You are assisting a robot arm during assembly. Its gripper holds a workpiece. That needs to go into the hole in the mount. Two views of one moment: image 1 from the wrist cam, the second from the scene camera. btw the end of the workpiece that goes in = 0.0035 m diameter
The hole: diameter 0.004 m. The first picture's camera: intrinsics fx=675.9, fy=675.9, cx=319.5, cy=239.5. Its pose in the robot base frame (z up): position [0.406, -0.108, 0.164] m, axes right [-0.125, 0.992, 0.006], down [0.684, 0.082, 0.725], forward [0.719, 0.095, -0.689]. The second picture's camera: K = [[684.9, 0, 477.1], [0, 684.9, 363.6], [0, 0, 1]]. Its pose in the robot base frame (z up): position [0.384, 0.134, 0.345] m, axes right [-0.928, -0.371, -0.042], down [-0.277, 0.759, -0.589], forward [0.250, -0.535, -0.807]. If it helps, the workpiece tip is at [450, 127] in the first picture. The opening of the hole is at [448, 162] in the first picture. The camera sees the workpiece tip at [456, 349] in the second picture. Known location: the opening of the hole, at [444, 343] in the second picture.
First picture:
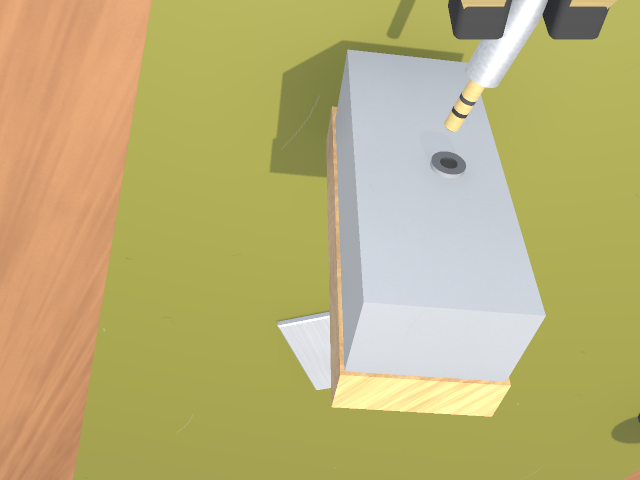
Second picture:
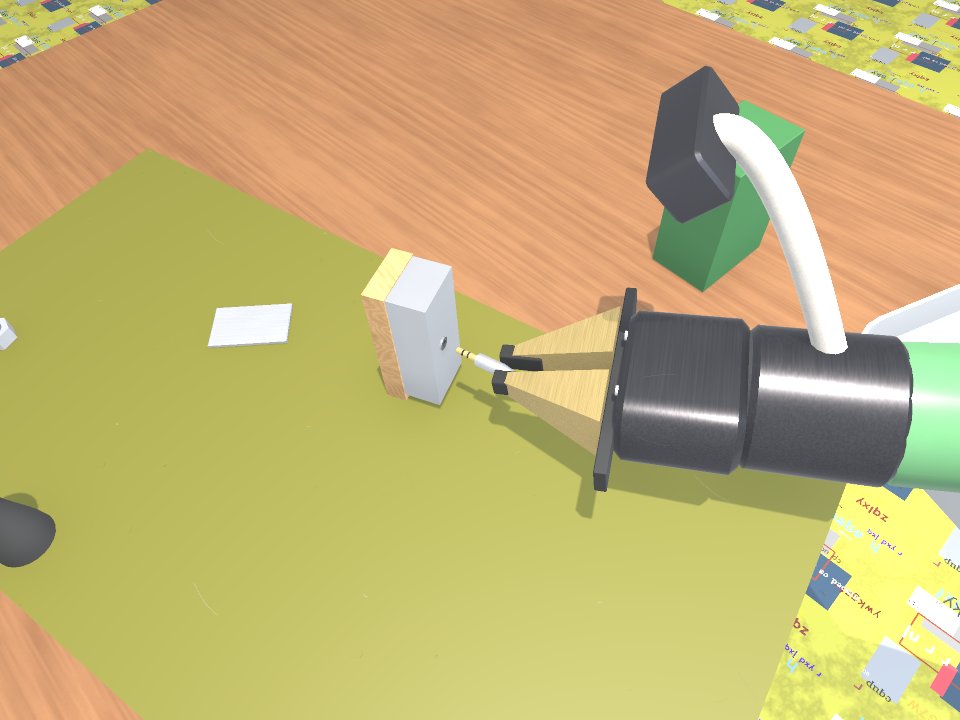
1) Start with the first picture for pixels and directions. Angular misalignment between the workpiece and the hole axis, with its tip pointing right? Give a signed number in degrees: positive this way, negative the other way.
-11
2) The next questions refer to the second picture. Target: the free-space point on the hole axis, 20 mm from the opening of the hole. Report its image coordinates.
[478, 353]
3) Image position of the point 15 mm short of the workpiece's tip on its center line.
[479, 360]
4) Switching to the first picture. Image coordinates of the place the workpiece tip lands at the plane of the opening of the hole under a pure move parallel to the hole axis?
[442, 151]
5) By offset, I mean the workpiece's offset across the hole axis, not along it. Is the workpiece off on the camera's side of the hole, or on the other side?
the other side
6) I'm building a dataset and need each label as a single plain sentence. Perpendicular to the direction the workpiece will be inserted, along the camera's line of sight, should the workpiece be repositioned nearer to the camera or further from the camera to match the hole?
It should be repositioned nearer to the camera.
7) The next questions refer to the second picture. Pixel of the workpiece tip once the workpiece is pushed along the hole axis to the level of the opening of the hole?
[445, 346]
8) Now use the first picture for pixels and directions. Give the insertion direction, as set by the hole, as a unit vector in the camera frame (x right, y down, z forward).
[-0.13, 0.68, 0.72]
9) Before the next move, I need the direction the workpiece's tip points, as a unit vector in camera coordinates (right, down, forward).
[-0.31, 0.62, 0.72]
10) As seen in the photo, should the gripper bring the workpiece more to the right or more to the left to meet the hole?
It should bring it more to the right.
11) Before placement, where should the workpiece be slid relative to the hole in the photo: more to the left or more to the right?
It should be slid more to the right.
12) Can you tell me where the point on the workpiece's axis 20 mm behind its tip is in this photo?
[497, 51]
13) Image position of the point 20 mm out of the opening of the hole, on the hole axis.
[475, 84]
